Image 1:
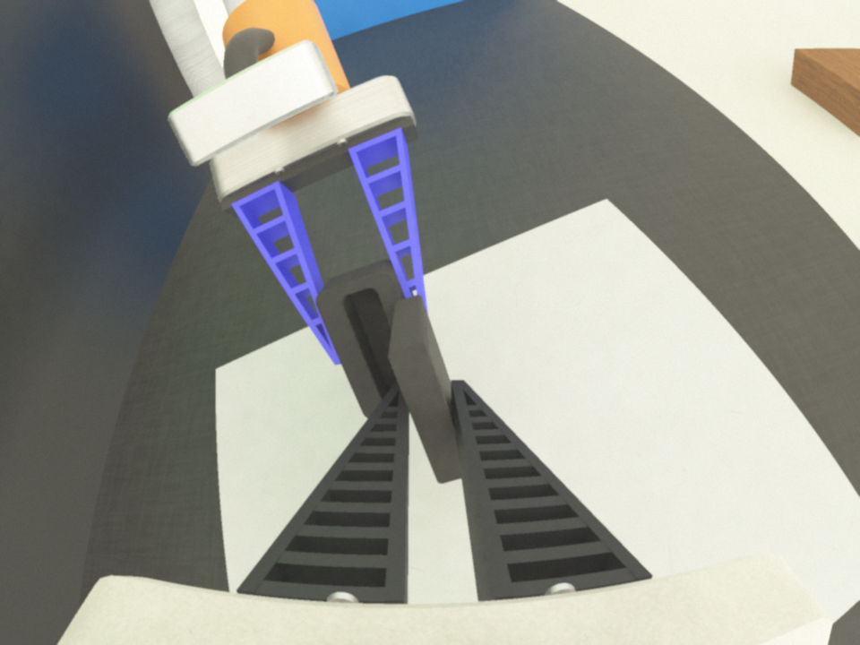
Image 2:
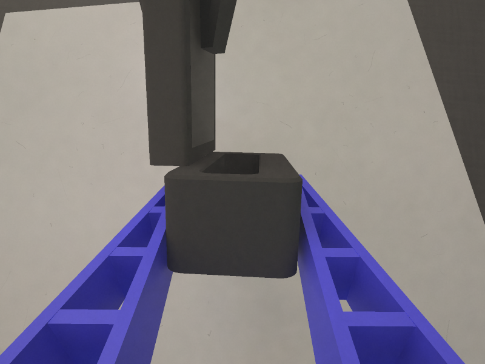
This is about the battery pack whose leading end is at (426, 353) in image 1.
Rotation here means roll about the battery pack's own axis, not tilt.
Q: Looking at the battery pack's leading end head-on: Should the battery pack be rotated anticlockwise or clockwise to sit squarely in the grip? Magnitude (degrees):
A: 18° anticlockwise

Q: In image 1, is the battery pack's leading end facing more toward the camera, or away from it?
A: away

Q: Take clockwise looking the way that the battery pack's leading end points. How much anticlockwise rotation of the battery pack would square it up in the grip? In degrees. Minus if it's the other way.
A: -18

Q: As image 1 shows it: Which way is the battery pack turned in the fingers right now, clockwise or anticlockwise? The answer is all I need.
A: anticlockwise

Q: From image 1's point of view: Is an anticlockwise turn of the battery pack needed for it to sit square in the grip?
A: no
